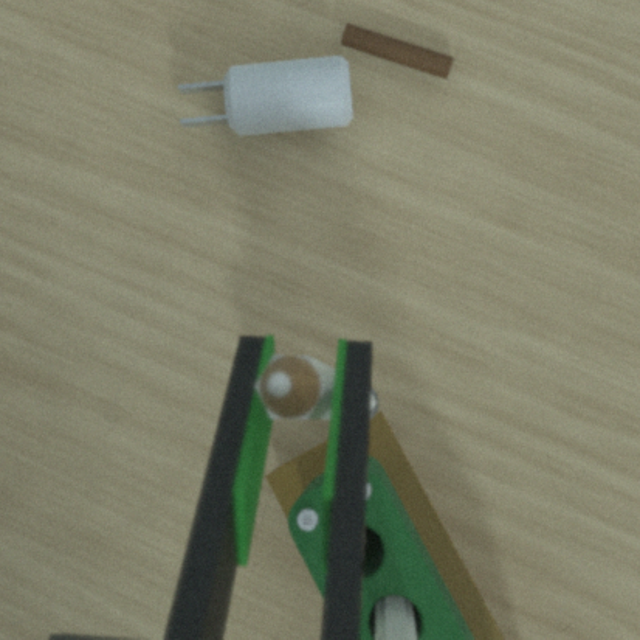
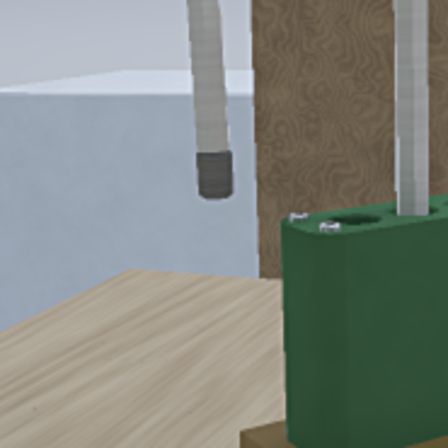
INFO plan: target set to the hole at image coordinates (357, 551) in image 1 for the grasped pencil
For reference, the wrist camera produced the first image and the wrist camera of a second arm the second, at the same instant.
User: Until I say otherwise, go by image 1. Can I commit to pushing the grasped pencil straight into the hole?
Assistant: Not yet. Tilt the grasped pencil's tail end 3 degrees to the right, pivoting on its leading end. Shift the grasped pencil 35.6 mm toward the bottom of the picture. Then slide it straight in.
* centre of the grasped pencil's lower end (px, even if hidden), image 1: (360, 402)
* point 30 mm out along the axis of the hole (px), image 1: (354, 574)
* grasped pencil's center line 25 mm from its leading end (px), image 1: (351, 400)
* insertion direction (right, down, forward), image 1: [0.08, 0.17, 0.98]
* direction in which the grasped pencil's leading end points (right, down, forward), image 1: [0.14, 0.19, 0.97]
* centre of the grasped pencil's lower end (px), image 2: (216, 196)
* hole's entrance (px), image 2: (355, 219)
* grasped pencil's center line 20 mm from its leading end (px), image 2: (211, 120)
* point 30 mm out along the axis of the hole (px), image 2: (352, 103)
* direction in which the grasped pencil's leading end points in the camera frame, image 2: [0.06, 0.98, 0.20]
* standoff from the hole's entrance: 7.0 mm
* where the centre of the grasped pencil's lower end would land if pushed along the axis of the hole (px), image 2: (217, 222)
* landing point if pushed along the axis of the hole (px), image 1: (360, 402)
